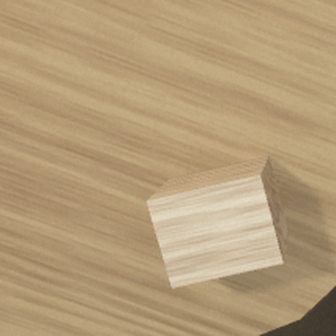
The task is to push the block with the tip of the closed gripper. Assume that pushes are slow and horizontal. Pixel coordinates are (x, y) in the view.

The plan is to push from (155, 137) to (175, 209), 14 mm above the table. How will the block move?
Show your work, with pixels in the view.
In the view, it goes mostly down.
The center of mass is at (223, 218). Projected to the push's height, it's at (225, 213).
The push's line passes left of the center of mass.
Pushing down, left of the center of mass, turns it counterclockwise.
Answer: It slides, and turns counterclockwise by about 35° (seen from above).
